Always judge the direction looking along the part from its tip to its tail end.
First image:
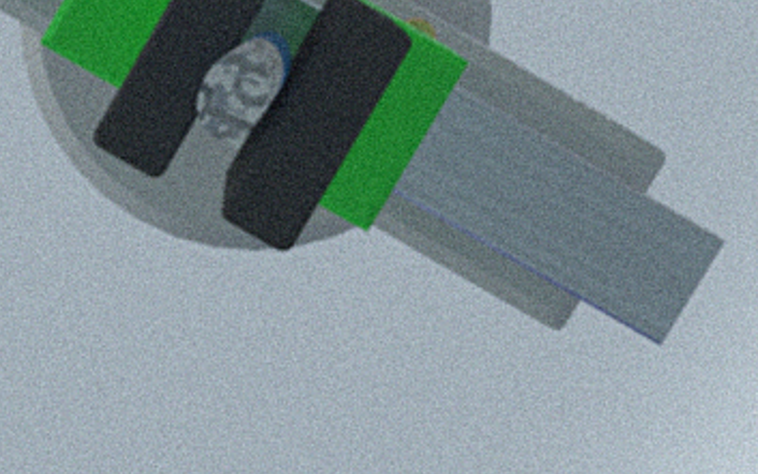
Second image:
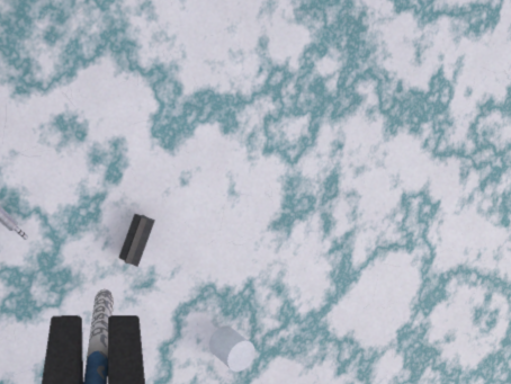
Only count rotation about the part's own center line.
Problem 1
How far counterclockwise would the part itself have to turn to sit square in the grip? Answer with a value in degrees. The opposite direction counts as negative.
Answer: -7
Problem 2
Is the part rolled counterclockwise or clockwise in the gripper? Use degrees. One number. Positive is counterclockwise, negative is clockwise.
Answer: 7
